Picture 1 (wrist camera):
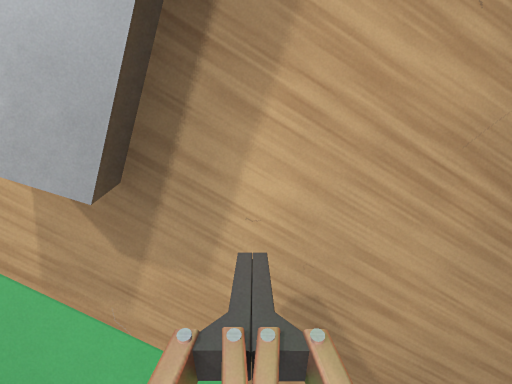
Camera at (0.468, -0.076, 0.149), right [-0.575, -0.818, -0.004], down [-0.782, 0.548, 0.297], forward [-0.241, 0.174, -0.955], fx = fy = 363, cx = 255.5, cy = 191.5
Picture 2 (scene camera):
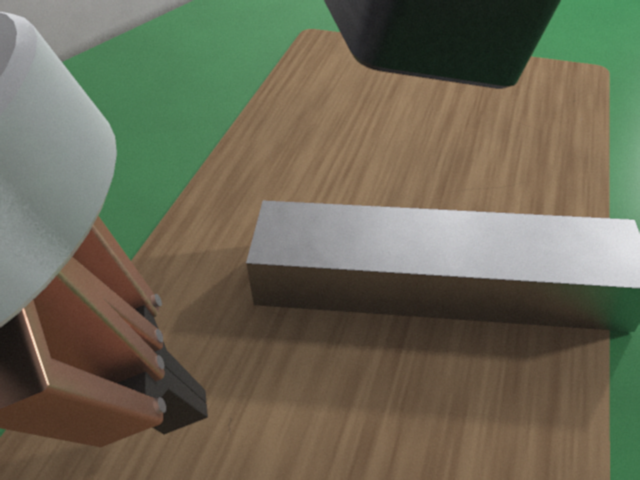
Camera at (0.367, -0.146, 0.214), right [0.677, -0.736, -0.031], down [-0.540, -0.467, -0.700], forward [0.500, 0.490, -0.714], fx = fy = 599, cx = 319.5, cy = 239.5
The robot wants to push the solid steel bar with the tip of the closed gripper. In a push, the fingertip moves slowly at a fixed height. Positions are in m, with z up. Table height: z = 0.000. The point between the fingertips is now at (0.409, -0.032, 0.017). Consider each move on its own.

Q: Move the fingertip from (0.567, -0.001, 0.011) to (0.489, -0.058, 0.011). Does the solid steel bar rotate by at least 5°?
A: Yes

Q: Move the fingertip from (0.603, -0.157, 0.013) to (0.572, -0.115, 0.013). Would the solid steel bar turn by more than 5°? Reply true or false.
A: false

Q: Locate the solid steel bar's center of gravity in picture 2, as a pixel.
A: (440, 263)

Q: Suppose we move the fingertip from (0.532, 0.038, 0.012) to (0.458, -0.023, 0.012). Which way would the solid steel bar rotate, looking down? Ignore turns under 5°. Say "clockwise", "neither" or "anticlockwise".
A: anticlockwise

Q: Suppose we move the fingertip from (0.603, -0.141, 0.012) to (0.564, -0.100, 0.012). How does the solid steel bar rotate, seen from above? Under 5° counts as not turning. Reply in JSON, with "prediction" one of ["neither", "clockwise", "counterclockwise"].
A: {"prediction": "neither"}

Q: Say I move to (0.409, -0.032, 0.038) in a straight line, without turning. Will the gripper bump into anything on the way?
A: No.

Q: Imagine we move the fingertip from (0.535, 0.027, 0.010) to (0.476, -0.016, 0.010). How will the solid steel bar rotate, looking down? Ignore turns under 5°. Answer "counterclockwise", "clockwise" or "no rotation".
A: counterclockwise

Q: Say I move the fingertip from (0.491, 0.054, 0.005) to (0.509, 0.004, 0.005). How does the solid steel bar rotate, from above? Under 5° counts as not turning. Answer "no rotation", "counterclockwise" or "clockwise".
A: no rotation

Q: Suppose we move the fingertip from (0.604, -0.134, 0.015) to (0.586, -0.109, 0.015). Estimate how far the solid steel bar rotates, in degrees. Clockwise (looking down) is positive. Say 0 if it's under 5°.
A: 0

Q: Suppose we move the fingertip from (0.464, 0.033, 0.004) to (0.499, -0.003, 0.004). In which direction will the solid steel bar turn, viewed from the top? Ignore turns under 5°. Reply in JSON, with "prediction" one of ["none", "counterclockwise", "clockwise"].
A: {"prediction": "none"}

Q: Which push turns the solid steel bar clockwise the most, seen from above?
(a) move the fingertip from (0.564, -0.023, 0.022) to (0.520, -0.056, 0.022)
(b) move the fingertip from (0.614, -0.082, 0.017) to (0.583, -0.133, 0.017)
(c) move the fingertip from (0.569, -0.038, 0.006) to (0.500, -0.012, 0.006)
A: (b)
